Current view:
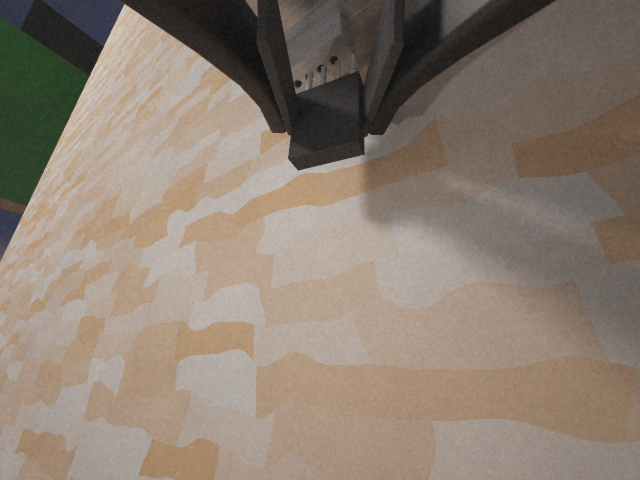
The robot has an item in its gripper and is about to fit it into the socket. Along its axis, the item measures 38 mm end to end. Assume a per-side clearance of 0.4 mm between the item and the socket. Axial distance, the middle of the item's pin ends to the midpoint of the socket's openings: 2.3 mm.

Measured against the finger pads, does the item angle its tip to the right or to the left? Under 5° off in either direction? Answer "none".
none

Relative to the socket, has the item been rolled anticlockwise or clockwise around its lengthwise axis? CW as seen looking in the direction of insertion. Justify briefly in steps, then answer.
Across its tip, its midline runs from (308, 74) to (355, 56)
Matched to the socket, that would run from (310, 77) to (353, 52)
So it's rolled about 9° clockwise
=> Clockwise

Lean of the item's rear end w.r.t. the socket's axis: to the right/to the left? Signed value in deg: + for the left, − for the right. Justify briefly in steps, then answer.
Tip at (330, 65)
30 mm back along its center line: (326, 136)
If it were straight, that would be at (334, 133)
The difference has a component of 7.6 px to the left
At about 3.41 px/mm, that's 7.6 / 3.41 = 2.2 mm
Its rear end leans asin(2.2 / 30) = 4° that way, so its tip points to the right
=> +4

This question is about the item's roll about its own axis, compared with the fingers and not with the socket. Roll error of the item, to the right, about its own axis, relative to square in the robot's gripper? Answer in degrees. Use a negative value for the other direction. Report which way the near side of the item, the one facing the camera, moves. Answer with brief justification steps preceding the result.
Across its tip, its midline runs from (308, 74) to (355, 56)
Square in the fingers, that would run from (305, 64) to (356, 66)
So it's rolled about 24° to the left
=> -24

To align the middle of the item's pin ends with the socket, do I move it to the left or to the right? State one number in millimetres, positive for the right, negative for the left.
-5.4

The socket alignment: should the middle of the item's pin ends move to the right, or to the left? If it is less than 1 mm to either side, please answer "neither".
Left

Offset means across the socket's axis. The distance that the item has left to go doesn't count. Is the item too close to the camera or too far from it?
Too close

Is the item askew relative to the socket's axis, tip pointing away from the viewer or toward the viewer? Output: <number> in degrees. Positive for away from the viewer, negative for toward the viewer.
-2

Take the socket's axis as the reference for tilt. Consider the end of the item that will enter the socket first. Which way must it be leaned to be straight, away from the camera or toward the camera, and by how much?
Away from the camera, 2°

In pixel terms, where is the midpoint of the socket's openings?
(315, 73)

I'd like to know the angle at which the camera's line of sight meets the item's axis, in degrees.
36°

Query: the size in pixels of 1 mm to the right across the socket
2.8

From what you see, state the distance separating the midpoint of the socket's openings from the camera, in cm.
11.4 cm

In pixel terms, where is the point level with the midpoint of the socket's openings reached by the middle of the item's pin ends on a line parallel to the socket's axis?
(330, 61)

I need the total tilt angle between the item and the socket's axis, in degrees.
5°
